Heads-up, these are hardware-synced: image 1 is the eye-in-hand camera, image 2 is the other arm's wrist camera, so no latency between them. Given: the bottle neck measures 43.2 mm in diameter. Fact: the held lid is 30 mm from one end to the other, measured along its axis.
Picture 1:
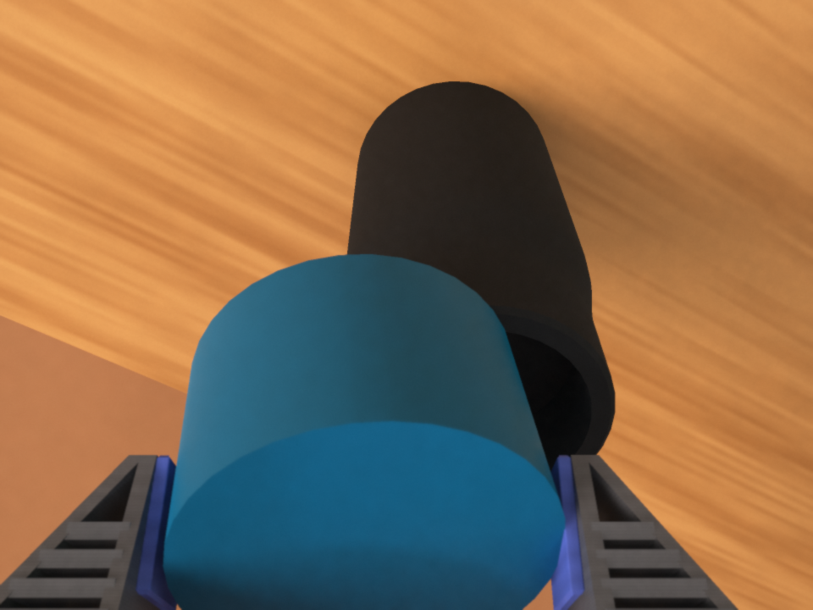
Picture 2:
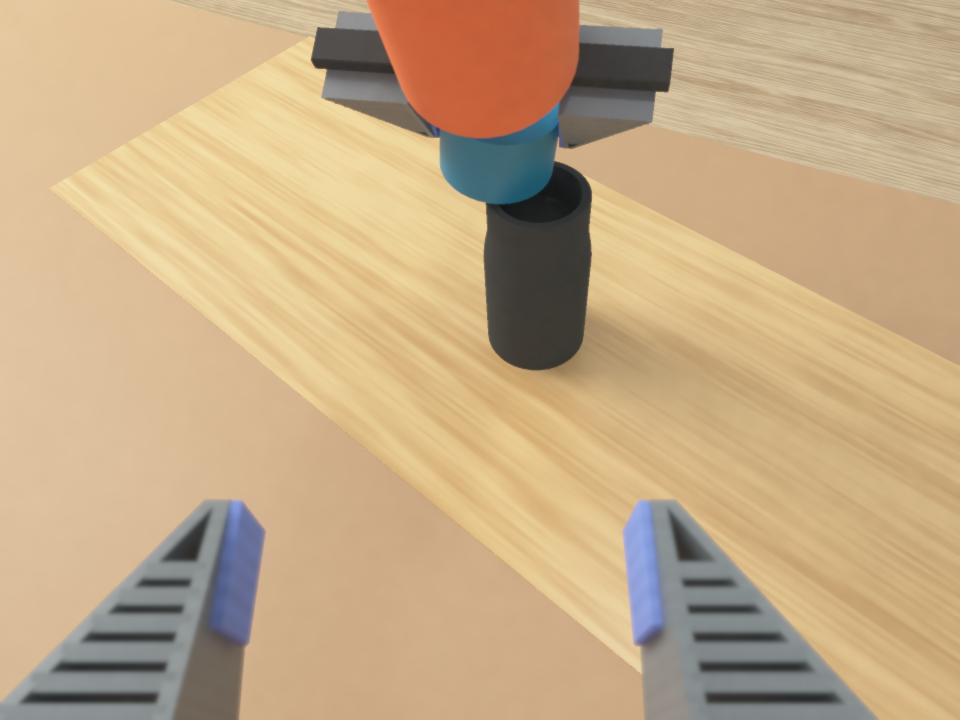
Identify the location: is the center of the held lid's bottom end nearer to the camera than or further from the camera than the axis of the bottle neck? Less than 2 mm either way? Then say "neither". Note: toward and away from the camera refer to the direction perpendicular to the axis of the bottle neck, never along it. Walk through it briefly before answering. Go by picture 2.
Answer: Picture 2: leading end at [496, 162], bottle neck at [538, 192]
Picture 1: leading end at [354, 385], bottle neck at [479, 420]
Let g be the gap along the axis, d the offset away from picture 2's camera, and s the offset to the right in picture 2
s ≈ -17.1 mm
In picture 2 it looks 11.9 mm out along the axis: 0.75 g + 0.66 d + 0.02 s = 11.9
In picture 1 it looks -6.8 mm out along the axis: 0.68 g - 0.74 d - 0.02 s = -6.8
Solving: g = 4.3 mm, d = 13.6 mm
=> further

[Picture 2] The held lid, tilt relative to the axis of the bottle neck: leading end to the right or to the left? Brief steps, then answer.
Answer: Leading end at [496, 162]
10 mm back along its center line: [497, 143]
If it were straight, that would be at [495, 142]
The difference has a component of 2.4 px to the right
At about 2.5 px/mm, that's 2.4 / 2.5 = 1.0 mm
Its rear end leans asin(1.0 / 10) = 6° that way, so its leading end points to the left
=> left

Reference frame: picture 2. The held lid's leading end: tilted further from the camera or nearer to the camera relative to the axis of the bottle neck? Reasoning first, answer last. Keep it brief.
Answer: If it were straight, the held lid would be seen about 51° from end-on
It's seen about 47° from end-on
Its rear end leans 51 - 47 = 4° nearer to the camera, so its leading end points further from the camera
=> further

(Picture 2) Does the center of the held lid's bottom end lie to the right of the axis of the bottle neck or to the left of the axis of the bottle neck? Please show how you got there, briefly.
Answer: Leading end at [496, 162], bottle neck at [538, 192]
Gap along the axis ≈ 4.4 mm
Pushed straight on, it lands at [496, 171]
Its miss has a component of 41.9 px to the left
Scale that way ≈ 2.44 px/mm
Offset = 41.9 / 2.44 = 17.2 mm
=> left

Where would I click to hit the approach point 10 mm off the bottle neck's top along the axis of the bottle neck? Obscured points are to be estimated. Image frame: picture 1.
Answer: [484, 466]

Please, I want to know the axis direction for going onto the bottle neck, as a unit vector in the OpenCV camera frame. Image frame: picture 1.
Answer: [0.00, -0.56, 0.83]

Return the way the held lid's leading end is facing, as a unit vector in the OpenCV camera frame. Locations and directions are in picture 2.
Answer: [-0.05, 0.53, 0.85]

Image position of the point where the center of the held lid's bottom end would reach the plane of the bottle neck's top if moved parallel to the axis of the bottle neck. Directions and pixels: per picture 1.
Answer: [356, 367]

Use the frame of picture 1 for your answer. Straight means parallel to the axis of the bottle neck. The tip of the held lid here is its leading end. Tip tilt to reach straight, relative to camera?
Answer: 3° away from the camera.

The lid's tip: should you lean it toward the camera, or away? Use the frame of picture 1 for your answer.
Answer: away
